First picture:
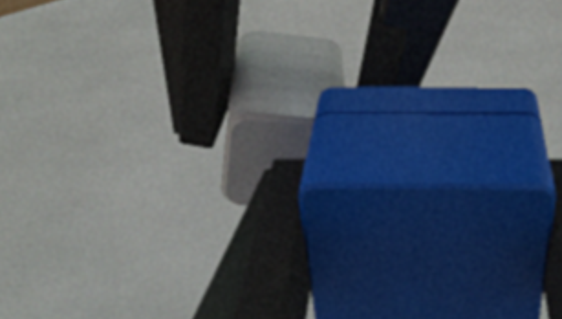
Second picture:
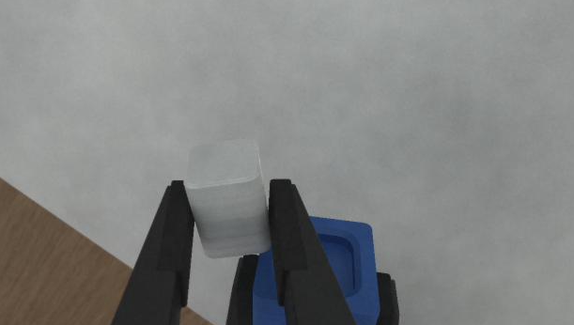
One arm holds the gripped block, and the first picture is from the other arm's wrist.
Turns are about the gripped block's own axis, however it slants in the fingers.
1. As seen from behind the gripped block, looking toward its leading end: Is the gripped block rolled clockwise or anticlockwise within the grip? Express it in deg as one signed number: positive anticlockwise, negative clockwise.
0

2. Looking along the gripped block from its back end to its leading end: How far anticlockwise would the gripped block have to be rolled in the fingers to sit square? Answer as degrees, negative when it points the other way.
0
